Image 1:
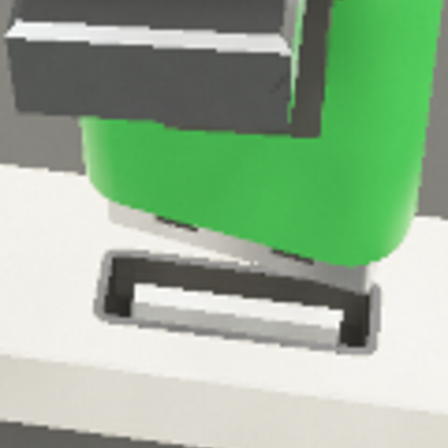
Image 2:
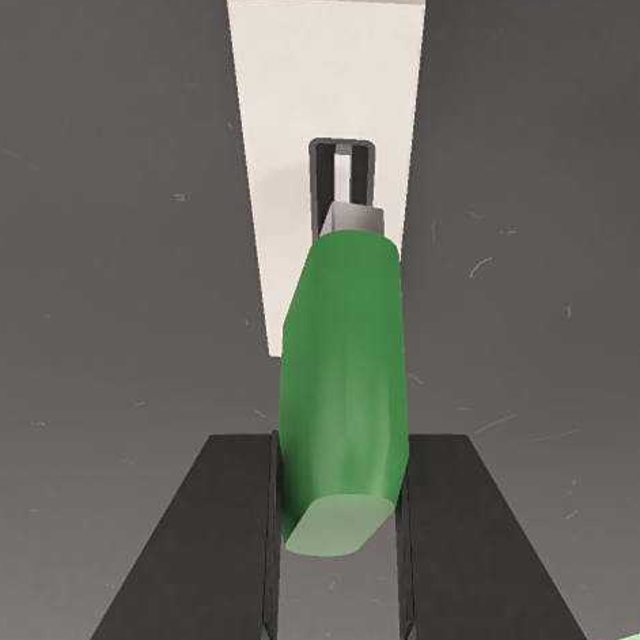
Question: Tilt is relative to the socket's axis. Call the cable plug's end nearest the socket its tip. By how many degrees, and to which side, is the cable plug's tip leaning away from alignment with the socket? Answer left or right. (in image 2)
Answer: 5 degrees, left

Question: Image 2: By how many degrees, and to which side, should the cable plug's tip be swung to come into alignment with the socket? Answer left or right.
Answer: 5 degrees, right

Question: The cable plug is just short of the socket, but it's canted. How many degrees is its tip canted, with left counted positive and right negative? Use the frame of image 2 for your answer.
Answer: +5°

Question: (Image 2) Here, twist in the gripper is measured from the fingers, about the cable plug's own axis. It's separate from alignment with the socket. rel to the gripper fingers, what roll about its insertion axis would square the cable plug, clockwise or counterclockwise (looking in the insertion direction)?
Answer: counterclockwise

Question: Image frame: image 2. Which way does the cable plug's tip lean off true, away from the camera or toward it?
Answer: Toward

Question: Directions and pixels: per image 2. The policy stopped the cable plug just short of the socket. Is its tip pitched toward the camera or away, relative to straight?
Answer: Its tip is pitched toward the camera.

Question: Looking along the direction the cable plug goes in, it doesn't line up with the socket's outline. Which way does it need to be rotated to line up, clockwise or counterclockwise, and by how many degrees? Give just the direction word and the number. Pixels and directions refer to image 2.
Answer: counterclockwise 14

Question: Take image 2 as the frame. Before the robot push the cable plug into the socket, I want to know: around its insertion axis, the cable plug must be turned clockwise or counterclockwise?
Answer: Counterclockwise
